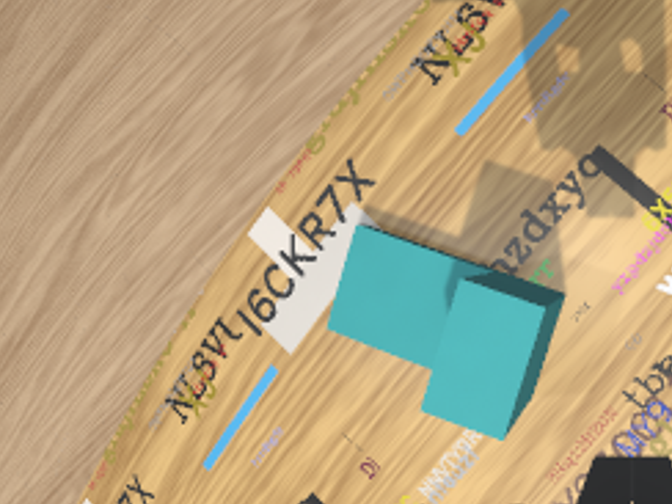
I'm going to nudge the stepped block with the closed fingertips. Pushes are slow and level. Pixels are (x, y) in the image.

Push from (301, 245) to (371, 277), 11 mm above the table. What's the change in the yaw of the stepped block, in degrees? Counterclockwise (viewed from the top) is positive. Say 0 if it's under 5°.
0
